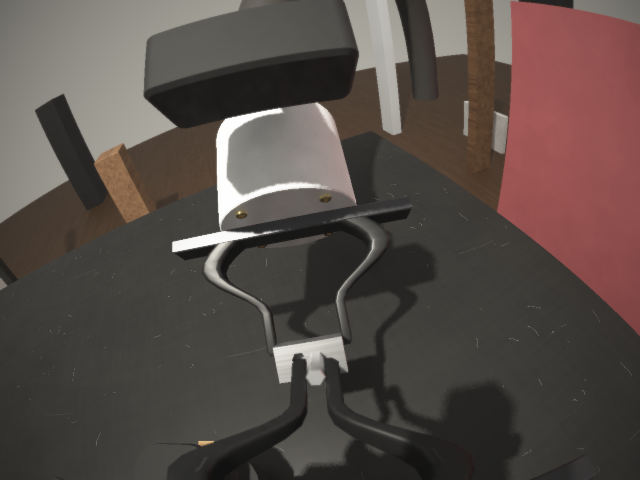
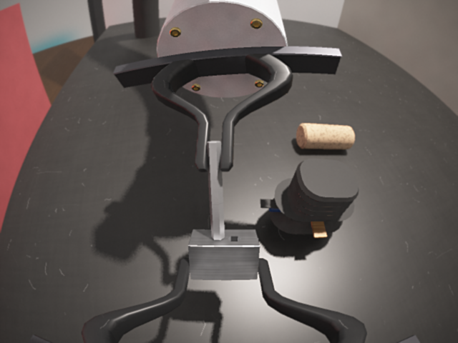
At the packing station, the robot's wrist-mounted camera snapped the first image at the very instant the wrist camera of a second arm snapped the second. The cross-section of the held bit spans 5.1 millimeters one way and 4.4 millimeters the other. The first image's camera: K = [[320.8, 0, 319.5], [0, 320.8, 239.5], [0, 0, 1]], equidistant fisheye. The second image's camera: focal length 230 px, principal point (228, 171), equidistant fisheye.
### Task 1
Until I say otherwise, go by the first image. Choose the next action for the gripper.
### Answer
Swing the held bit's back end 2 deg to the left, pivoting on its tip. Twist it 8 deg anticlockwise, as seen from its back end. Move the held bit 0.0063 m to the left and 0.0009 m toward the bottom of the picture. Then push it straight in.
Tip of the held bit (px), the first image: (315, 357)
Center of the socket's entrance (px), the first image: (299, 359)
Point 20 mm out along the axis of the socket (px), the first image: (293, 369)
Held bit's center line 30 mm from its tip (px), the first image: (315, 372)
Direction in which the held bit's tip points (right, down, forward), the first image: [-0.01, 0.22, 0.98]
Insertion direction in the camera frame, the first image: [0.03, 0.21, 0.98]
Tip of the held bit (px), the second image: (218, 237)
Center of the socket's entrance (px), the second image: (234, 238)
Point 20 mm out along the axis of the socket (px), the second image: (235, 189)
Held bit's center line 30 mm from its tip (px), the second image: (214, 161)
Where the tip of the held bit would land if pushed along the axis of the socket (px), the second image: (218, 238)
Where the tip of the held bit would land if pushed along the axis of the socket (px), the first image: (315, 357)
